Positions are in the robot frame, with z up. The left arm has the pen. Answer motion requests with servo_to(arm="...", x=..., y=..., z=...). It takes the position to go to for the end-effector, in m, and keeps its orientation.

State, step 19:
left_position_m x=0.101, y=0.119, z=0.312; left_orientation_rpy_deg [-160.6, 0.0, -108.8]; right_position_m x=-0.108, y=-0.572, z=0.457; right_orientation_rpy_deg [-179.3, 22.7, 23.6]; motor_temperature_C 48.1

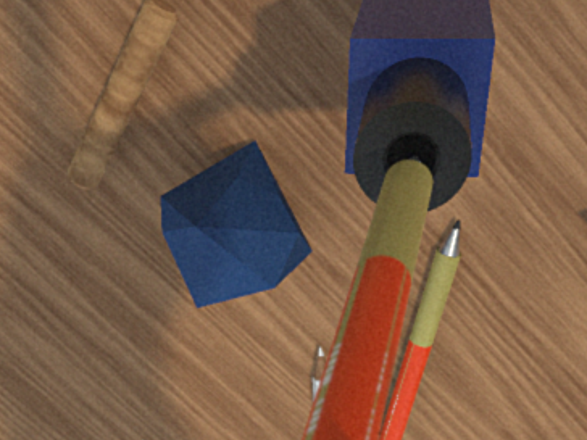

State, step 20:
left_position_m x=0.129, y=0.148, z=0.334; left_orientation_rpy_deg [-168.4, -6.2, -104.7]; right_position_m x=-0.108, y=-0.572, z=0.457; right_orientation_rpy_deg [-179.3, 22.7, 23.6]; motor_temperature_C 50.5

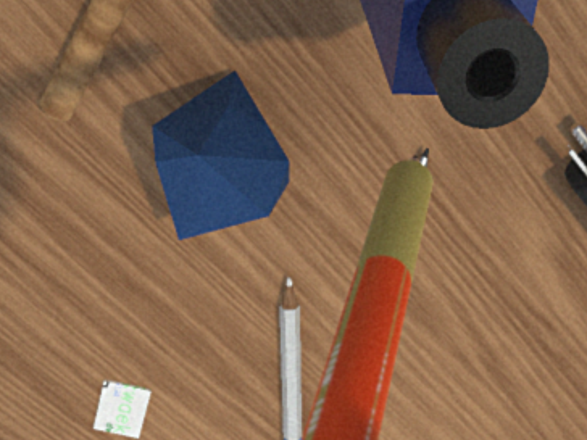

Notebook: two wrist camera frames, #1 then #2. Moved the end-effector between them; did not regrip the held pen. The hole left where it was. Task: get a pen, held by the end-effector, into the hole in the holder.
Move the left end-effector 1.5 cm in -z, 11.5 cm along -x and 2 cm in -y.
servo_to(arm="left", x=0.014, y=0.128, z=0.319)

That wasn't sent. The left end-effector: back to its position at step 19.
servo_to(arm="left", x=0.101, y=0.119, z=0.312)
